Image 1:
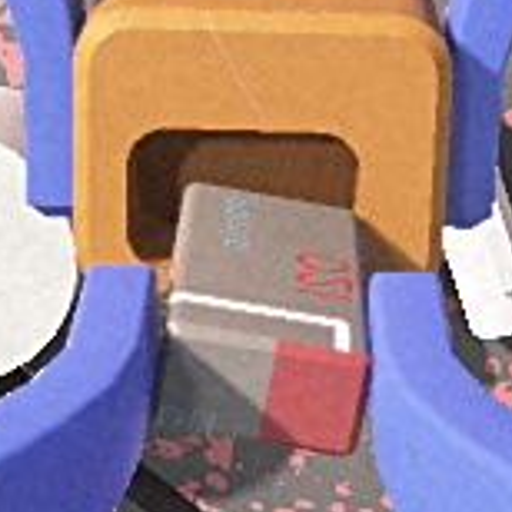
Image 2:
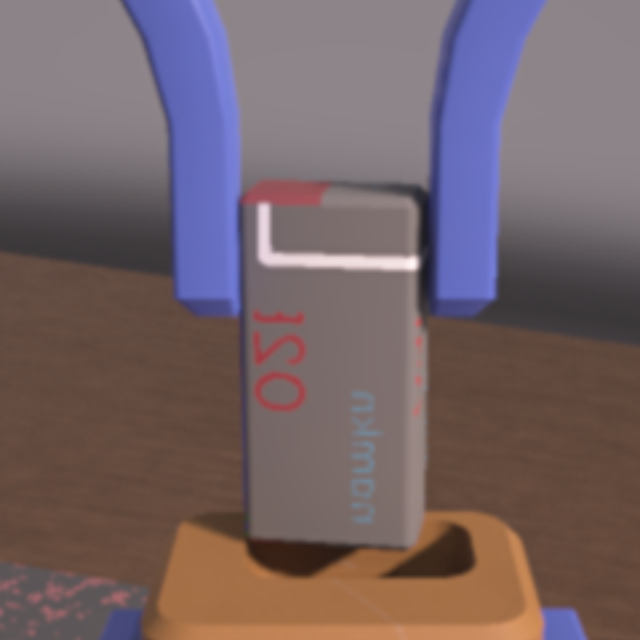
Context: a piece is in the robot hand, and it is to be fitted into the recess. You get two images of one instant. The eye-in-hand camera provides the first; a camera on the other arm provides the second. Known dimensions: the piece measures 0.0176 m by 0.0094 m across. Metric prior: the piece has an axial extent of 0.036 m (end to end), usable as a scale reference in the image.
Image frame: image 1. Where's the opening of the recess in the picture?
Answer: [242, 202]

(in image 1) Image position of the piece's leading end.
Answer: [266, 237]

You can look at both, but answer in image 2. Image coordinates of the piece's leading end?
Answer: [335, 532]

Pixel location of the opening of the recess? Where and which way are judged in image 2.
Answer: [359, 547]

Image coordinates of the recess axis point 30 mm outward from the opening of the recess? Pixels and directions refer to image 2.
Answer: [359, 254]

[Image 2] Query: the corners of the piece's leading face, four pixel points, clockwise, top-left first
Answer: [267, 513], [415, 522], [406, 551], [252, 541]

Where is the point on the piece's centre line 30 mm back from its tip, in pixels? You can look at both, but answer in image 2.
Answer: [334, 245]

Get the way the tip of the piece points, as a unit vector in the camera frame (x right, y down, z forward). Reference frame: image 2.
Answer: [0.00, 0.95, 0.30]

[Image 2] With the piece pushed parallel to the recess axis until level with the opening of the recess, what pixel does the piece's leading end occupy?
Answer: [335, 533]

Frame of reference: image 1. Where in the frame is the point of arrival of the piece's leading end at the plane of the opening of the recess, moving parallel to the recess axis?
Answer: [266, 236]

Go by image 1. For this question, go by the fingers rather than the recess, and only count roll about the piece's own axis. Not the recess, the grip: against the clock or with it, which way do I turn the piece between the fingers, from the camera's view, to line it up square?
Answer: against

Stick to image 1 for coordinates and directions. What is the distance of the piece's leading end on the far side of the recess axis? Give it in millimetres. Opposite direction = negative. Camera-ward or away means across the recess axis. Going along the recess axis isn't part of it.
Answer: 4

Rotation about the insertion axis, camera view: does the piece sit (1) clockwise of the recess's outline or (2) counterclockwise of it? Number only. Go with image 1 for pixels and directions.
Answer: 1

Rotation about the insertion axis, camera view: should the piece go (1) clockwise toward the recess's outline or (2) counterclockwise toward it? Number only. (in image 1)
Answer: 2

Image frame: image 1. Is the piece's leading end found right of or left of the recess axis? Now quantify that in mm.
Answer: right, 3 mm

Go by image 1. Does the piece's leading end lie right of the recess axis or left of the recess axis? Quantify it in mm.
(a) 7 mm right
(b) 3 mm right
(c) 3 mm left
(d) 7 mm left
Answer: b

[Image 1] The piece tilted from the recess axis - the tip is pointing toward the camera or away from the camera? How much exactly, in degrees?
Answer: 0 degrees
